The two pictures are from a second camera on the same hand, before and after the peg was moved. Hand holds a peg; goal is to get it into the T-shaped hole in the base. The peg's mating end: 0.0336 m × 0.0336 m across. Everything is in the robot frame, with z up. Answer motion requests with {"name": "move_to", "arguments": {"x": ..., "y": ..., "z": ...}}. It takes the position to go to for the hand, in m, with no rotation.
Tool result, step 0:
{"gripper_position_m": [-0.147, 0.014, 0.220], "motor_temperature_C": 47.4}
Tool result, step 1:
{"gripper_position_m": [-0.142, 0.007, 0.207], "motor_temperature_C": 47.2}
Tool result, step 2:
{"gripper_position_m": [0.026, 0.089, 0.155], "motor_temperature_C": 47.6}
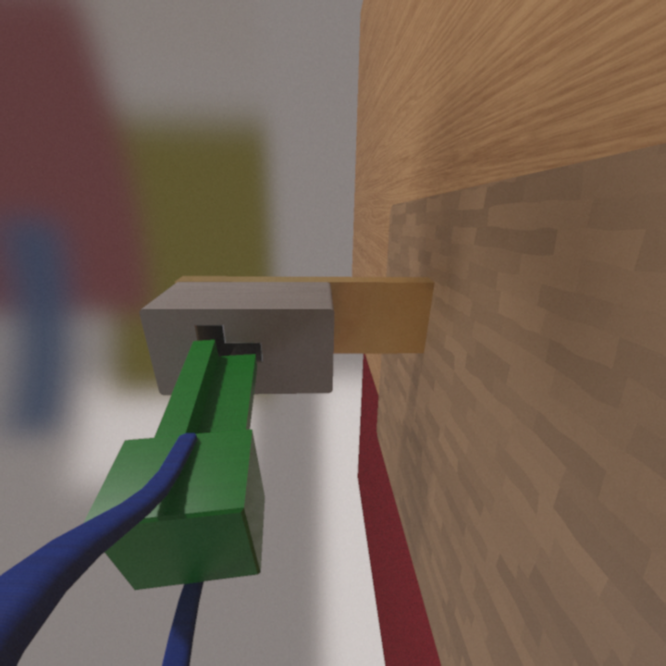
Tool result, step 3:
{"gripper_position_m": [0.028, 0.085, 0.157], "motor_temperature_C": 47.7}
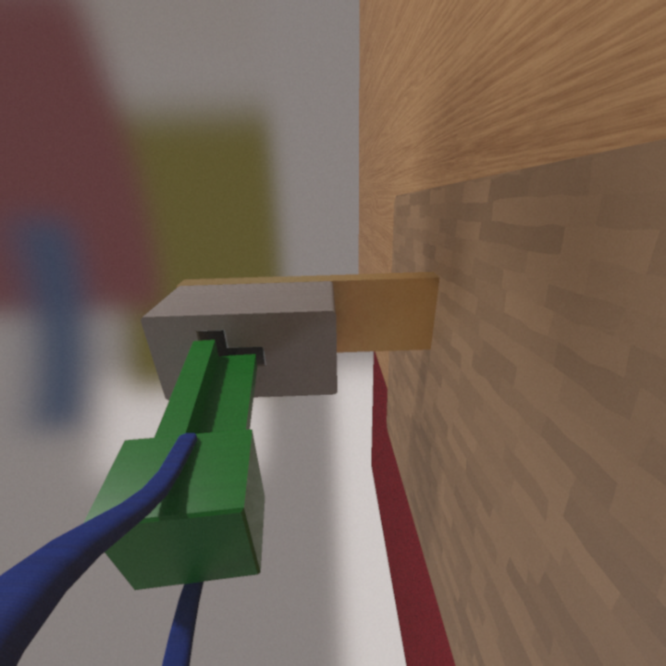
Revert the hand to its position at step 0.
{"name": "move_to", "arguments": {"x": -0.147, "y": 0.014, "z": 0.220}}
